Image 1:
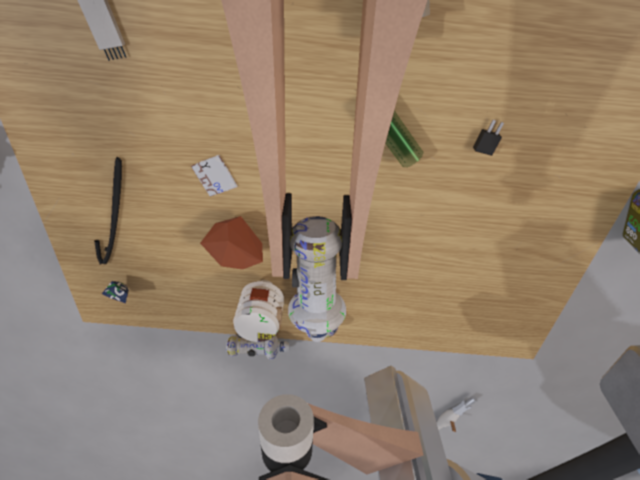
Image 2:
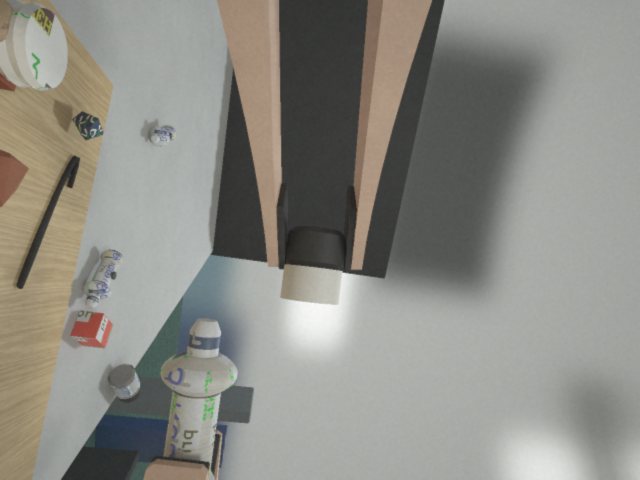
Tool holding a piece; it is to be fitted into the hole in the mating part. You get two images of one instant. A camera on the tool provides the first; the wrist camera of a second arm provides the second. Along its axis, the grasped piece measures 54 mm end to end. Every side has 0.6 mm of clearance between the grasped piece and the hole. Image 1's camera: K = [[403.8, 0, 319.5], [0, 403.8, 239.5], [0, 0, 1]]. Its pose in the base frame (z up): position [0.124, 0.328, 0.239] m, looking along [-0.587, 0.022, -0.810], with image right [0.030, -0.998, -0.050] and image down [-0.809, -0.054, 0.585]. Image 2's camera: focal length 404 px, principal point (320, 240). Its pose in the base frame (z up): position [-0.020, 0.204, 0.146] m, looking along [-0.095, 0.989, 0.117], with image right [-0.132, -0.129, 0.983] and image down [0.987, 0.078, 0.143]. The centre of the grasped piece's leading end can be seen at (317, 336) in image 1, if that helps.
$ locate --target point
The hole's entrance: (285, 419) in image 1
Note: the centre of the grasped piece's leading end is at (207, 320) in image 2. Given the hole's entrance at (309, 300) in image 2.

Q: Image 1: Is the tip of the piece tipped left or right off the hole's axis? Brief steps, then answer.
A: Tip at (317, 336)
50 mm back along its center line: (316, 236)
If it were straight, that would be at (321, 236)
The difference has a component of 5.4 px left
At about 3.03 px/mm, that's 5.4 / 3.03 = 1.8 mm
Its rear end leans asin(1.8 / 50) = 2° that way, so its tip points right
Answer: Right
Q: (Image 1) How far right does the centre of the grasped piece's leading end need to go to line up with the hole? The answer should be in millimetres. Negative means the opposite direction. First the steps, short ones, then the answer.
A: Tip at (317, 336), hole at (285, 419)
Gap along the axis ≈ 8.6 mm
Pushed straight in, it lands at (317, 349)
Its miss has a component of 30.4 px right
Scale that way ≈ 2.6 px/mm
Offset = 30.4 / 2.6 = 11.7 mm
Answer: -11.7
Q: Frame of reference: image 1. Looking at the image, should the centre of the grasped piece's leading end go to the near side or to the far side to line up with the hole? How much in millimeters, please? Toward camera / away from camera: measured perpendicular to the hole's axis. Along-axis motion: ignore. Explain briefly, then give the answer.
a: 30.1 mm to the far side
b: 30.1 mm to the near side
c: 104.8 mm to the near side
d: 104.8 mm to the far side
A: Image 1: tip at (317, 336), hole at (285, 419)
Image 2: tip at (207, 320), hole at (309, 300)
Let g be the gap along the axis, d the offset away from image 1's camera, and s the offset to the right in image 1
s ≈ 11.7 mm
In image 1 it looks 29.6 mm out along the axis: 0.49 g + 0.87 d - 0.07 s = 29.6
In image 2 it looks 9.3 mm out along the axis: 1.0 g + 0.06 s = 9.3
Solving: g = 8.6 mm, d = 30.1 mm
Answer: b
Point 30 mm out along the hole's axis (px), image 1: (283, 367)
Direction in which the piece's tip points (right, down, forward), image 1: [0.01, 0.80, 0.60]
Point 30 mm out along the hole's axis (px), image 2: (298, 392)
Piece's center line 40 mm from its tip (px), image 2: (188, 456)
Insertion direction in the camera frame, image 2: [0.12, -0.99, 0.09]
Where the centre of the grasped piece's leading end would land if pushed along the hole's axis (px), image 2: (211, 291)
